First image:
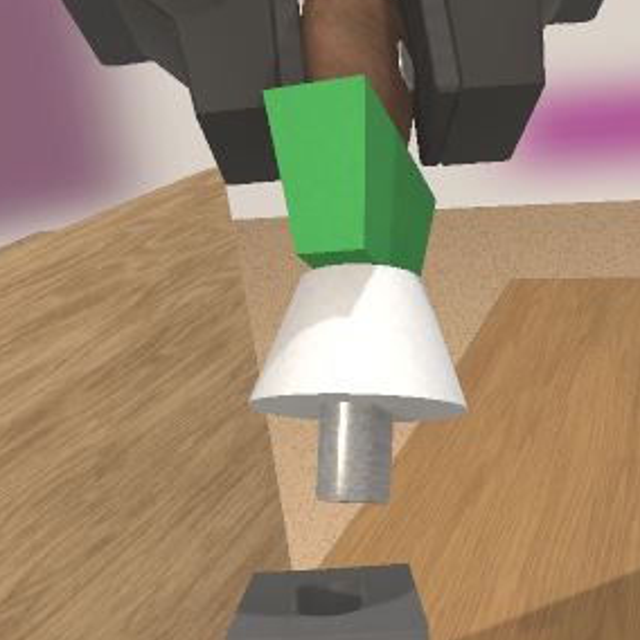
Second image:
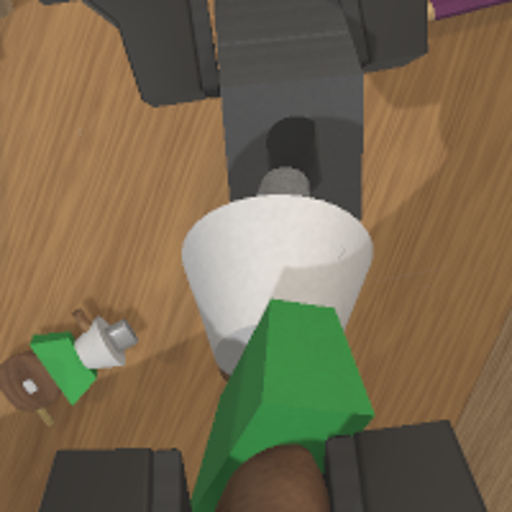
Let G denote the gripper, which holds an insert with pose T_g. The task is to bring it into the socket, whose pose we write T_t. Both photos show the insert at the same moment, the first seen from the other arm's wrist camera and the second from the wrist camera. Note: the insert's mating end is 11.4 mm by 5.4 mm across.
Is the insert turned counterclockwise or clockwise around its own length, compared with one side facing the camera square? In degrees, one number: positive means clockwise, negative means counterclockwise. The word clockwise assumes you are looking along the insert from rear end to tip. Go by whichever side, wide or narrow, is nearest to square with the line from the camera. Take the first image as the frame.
16
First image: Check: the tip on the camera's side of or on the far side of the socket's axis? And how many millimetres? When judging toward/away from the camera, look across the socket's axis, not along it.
camera's side, 1.8 mm
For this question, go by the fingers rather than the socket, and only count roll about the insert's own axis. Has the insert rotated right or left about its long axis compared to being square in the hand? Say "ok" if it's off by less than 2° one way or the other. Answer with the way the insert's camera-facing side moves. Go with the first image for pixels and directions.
left
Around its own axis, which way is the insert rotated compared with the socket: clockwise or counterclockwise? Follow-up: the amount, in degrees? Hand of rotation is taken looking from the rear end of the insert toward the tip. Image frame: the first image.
clockwise, 17°
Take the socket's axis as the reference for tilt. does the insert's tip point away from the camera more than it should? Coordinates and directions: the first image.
no
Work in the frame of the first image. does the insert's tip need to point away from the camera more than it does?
yes
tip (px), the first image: (354, 502)
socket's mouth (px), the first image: (329, 597)
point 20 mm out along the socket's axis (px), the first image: (317, 397)
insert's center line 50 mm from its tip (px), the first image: (360, 39)
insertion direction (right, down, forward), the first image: [0.07, 0.99, -0.12]
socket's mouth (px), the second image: (295, 158)
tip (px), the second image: (278, 197)
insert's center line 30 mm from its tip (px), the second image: (270, 426)
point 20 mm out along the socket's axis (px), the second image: (312, 264)
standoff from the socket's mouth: 9.8 mm
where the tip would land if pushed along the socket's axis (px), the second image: (271, 149)
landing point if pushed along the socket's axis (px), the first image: (358, 600)
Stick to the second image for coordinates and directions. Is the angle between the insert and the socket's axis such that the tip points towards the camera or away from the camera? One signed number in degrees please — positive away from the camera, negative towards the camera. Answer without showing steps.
-10
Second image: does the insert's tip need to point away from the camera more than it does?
yes
